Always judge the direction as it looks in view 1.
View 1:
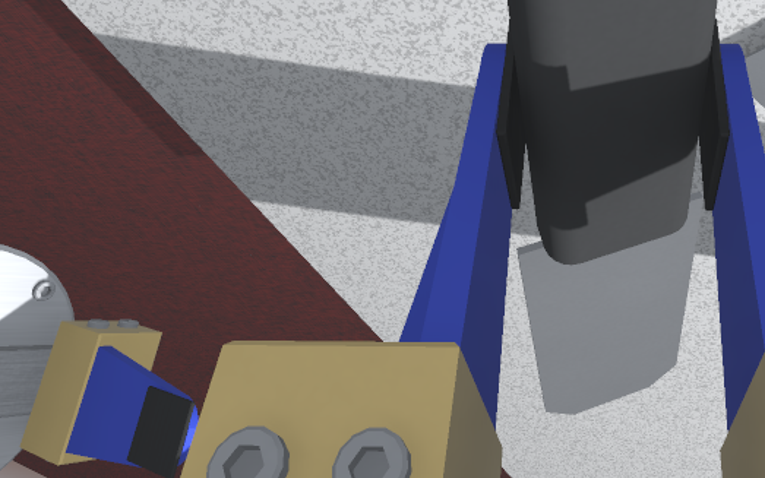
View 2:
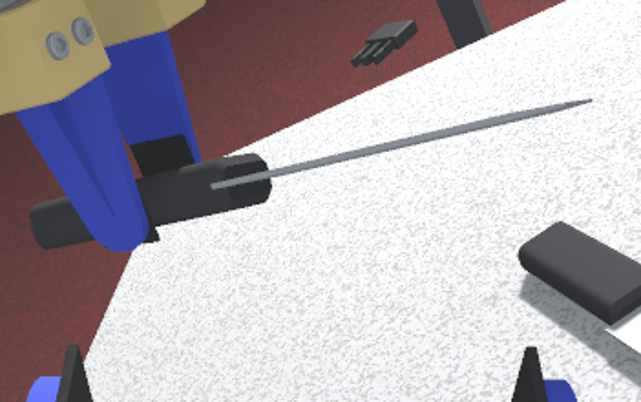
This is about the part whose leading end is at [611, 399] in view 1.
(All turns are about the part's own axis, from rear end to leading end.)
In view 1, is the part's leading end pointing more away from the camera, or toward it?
Away

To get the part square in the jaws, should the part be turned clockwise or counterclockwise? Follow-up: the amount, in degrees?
20° clockwise
